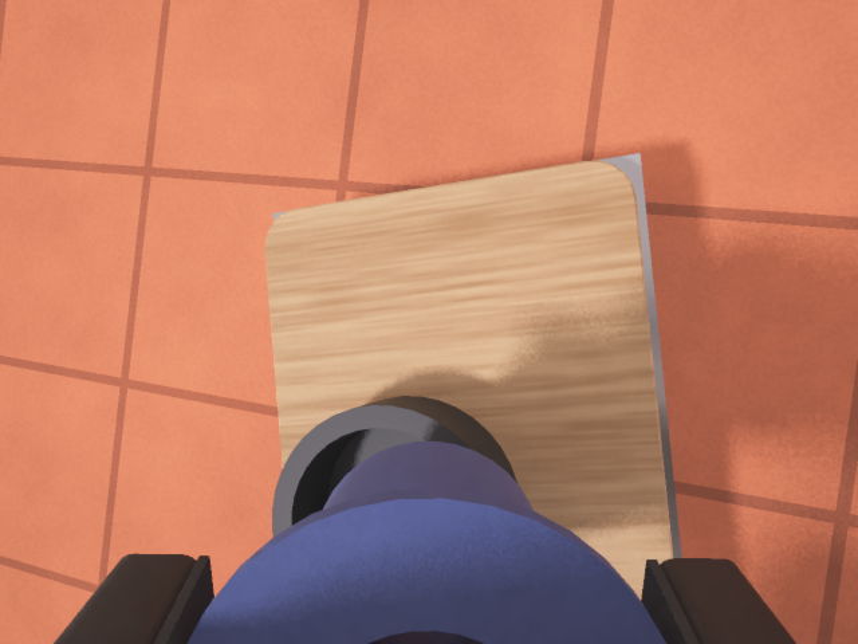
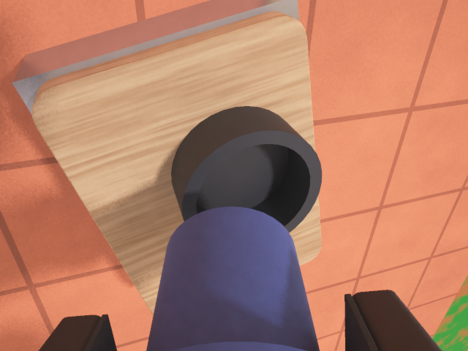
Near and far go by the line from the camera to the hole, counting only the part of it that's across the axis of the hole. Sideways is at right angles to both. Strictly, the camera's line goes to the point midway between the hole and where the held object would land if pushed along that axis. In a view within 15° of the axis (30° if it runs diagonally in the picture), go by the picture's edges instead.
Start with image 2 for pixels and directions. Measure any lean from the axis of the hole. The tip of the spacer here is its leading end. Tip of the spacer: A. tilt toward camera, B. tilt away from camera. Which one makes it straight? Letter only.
A
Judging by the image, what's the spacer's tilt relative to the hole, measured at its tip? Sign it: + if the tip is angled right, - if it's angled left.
15°
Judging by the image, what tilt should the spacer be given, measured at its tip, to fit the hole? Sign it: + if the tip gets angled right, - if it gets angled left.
-15°
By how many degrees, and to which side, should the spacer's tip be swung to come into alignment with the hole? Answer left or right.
15 degrees, left
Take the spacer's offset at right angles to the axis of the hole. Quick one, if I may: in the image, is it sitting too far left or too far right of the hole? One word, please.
left
